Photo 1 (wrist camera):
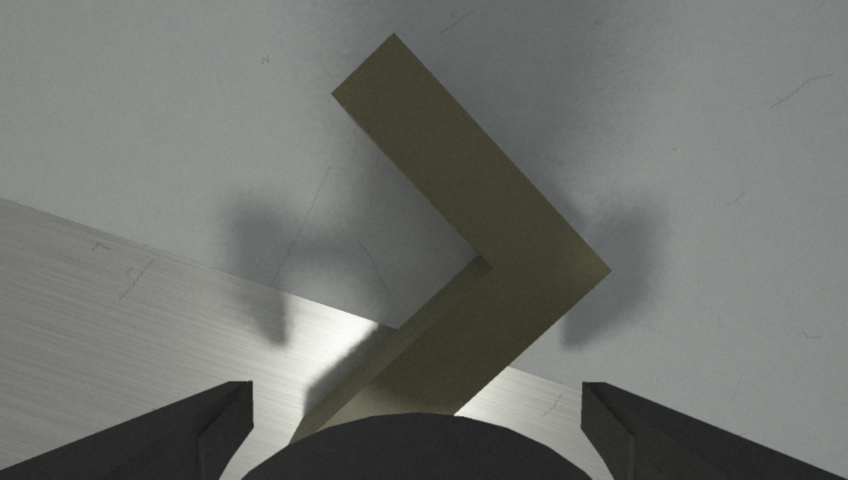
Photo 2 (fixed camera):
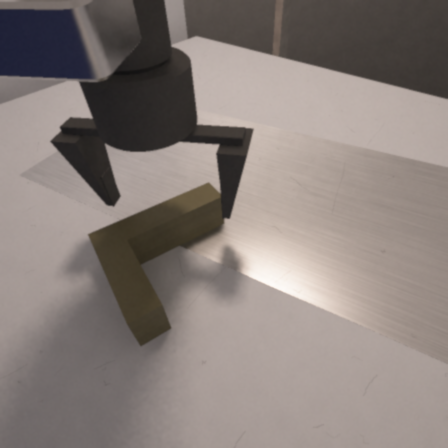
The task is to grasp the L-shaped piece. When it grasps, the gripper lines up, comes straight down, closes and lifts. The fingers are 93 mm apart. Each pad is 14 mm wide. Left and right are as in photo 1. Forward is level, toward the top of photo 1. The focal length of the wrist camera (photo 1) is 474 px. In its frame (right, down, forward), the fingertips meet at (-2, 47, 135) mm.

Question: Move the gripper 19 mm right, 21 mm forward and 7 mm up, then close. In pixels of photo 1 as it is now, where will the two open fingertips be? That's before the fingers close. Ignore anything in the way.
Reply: (316, 336) and (663, 337)

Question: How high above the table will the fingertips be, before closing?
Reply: 41 mm

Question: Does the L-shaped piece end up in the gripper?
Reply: No

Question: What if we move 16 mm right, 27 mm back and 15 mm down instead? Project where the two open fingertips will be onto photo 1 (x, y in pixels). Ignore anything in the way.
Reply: (322, 465) and (613, 466)

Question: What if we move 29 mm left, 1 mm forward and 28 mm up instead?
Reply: (80, 452) and (496, 453)

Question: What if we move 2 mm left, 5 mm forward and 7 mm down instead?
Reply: (255, 378) and (567, 379)
